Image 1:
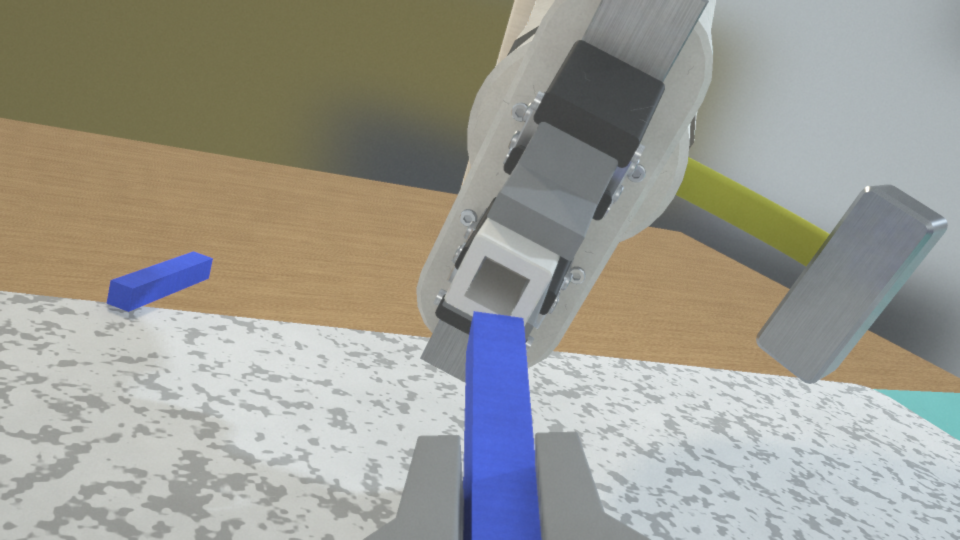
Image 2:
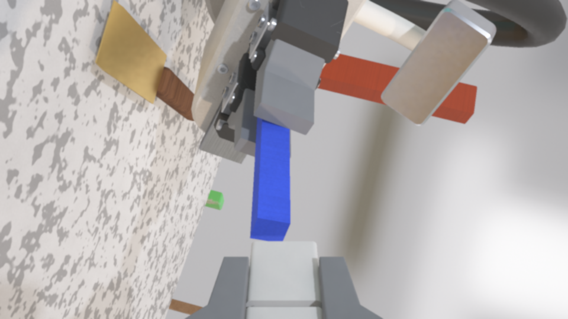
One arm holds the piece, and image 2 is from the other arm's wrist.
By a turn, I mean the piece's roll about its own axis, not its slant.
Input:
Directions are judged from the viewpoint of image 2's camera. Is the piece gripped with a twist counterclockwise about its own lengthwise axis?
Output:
yes

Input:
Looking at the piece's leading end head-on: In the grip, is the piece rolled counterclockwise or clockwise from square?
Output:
counterclockwise

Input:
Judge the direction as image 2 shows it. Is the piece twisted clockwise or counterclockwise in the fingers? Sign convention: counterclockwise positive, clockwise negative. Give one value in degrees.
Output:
11
